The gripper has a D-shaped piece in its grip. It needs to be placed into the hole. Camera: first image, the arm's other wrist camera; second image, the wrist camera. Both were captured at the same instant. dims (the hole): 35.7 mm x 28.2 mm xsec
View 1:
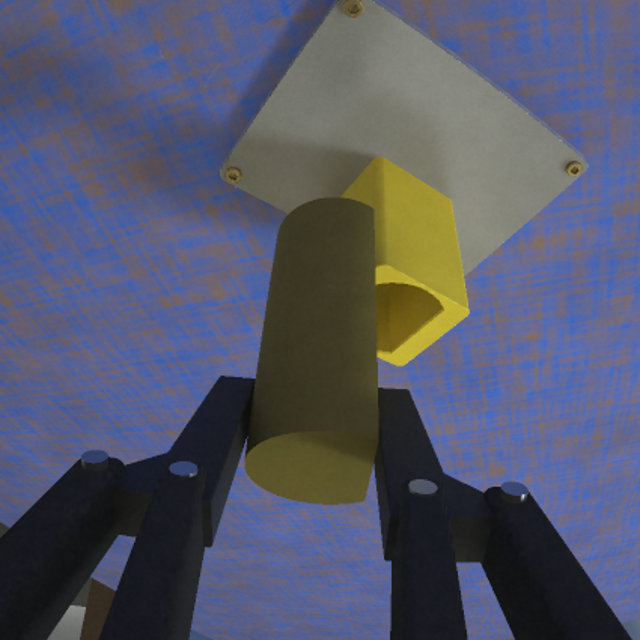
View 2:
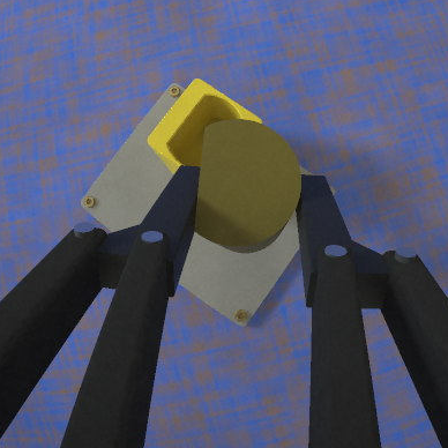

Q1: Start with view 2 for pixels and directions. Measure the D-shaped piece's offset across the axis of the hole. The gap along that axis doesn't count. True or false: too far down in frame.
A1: True

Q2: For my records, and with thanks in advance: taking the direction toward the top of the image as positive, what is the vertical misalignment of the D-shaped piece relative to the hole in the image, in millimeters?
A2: -36.6 mm

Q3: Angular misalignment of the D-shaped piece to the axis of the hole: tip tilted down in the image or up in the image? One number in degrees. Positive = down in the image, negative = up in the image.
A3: 0

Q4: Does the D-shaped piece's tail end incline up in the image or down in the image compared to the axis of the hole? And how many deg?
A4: 0 deg

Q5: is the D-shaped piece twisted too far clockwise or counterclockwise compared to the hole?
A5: counterclockwise

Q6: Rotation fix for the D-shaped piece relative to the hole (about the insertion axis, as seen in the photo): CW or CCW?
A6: CW

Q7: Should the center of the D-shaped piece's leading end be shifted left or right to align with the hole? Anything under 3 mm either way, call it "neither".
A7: Left

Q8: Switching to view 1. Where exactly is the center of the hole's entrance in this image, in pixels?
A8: (392, 320)

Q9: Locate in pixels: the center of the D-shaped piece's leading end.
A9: (335, 244)

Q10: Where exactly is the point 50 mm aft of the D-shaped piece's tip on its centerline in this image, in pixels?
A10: (329, 383)

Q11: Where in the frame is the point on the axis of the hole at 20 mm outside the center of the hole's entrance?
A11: (393, 367)

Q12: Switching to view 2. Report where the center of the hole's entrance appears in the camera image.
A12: (204, 131)

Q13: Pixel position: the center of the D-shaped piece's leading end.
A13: (245, 212)

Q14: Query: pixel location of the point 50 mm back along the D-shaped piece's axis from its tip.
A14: (240, 194)

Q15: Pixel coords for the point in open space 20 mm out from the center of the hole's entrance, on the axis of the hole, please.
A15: (199, 116)

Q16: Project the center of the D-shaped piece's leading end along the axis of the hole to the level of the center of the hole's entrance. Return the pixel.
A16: (245, 213)

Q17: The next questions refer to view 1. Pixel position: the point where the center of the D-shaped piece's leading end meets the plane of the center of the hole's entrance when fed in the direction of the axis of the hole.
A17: (336, 238)
